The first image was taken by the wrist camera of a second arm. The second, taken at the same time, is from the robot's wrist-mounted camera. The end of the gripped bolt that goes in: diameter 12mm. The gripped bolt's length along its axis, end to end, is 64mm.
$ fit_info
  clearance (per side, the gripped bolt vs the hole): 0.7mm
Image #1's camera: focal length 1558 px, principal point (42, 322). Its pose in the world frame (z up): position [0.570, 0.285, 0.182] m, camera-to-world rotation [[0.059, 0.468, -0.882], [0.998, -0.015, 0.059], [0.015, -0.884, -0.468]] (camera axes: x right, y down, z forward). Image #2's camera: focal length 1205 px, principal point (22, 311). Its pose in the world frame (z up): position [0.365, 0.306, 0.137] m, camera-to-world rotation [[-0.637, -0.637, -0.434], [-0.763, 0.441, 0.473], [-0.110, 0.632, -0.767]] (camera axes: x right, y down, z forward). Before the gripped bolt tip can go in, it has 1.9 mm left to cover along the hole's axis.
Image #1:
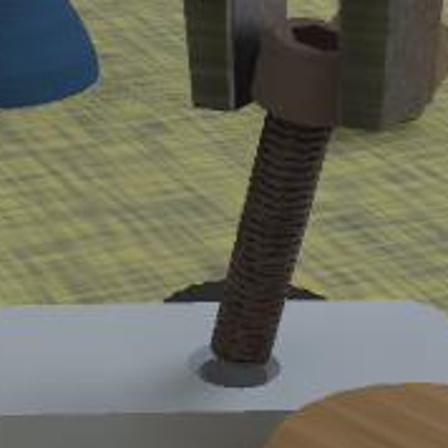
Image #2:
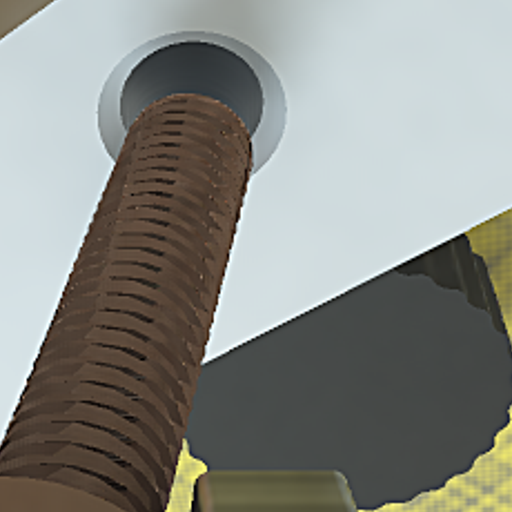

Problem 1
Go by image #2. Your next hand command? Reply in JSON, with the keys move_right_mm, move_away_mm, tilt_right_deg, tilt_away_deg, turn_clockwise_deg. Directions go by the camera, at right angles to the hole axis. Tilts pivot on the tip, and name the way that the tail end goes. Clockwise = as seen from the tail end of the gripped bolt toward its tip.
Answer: {"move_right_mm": 0.0, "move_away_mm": -2.1, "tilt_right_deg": 9, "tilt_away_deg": 1, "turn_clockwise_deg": 0}
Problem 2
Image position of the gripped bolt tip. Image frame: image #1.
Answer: (239, 351)
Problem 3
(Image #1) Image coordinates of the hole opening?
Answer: (234, 365)
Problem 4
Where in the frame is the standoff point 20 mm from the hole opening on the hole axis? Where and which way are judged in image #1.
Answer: (241, 269)
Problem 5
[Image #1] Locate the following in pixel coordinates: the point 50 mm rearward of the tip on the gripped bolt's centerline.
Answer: (301, 113)
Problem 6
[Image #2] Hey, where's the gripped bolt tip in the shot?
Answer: (190, 147)
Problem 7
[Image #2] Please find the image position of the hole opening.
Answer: (191, 117)
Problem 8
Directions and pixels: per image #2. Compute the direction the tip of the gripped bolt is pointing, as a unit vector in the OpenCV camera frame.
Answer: [0.27, -0.61, 0.75]
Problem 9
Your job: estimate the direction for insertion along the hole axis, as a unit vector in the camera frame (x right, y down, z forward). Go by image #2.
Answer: [0.11, -0.63, 0.77]
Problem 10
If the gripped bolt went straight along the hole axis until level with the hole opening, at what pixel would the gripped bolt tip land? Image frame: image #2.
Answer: (190, 137)
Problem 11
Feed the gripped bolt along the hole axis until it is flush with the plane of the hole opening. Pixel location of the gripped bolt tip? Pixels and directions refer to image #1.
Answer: (239, 360)
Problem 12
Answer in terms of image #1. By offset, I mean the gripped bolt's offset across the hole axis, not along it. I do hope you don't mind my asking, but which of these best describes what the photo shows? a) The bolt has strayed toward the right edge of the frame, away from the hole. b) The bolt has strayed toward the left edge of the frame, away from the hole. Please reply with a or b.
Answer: a
